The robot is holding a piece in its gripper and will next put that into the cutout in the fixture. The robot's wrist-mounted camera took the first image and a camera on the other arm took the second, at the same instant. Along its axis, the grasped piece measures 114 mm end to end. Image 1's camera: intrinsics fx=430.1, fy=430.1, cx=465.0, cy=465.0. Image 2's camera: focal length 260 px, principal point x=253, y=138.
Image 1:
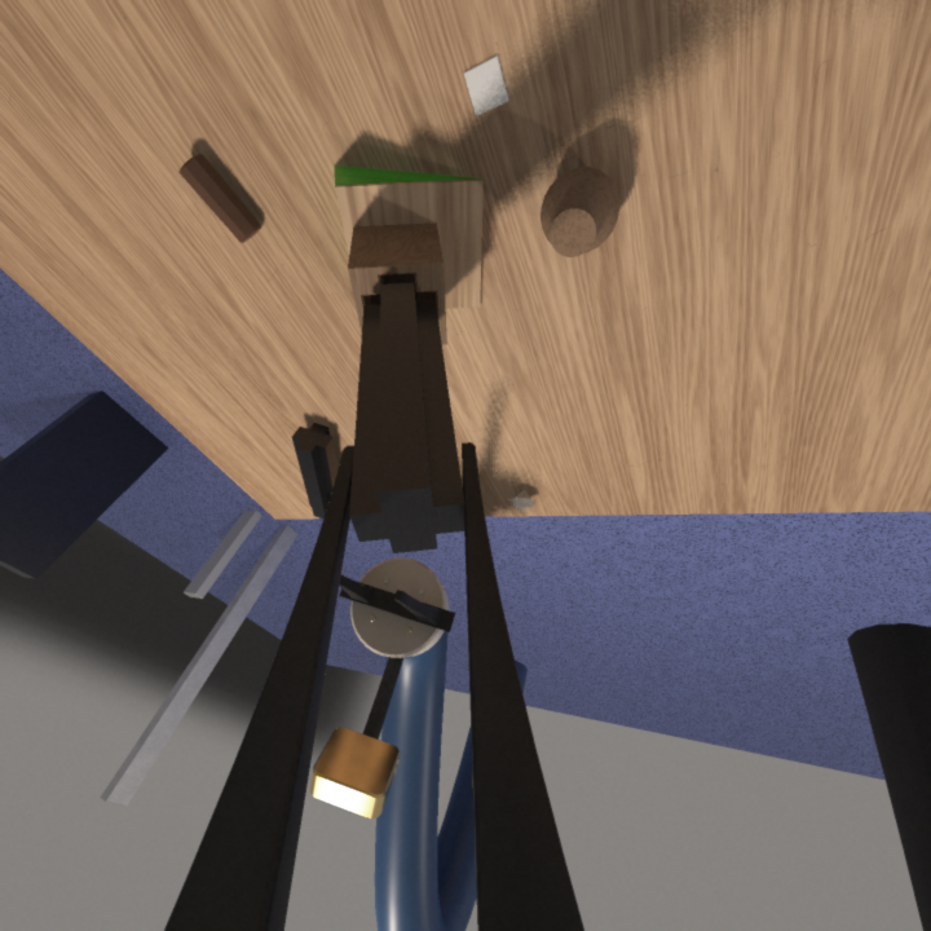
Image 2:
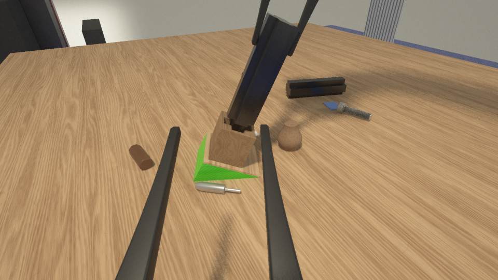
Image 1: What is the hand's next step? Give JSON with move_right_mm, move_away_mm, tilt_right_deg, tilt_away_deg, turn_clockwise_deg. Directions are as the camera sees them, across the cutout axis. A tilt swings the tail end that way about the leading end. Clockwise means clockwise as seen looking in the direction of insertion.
{"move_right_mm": 0.1, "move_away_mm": 0.4, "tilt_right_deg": 0, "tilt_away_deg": 0, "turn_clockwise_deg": 0}
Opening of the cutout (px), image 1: x=401, y=309
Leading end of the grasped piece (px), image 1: x=401, y=317
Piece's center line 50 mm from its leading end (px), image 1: x=404, y=385
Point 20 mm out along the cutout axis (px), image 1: x=402, y=333
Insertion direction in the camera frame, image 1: [-0.11, -0.75, 0.65]
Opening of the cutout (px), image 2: x=238, y=123
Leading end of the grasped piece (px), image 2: x=240, y=118
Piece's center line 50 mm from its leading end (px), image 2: x=257, y=80
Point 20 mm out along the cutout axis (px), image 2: x=244, y=109
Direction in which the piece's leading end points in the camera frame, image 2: [-0.39, 0.79, 0.48]
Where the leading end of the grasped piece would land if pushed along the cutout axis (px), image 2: x=238, y=123
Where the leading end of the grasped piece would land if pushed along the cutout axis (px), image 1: x=401, y=309
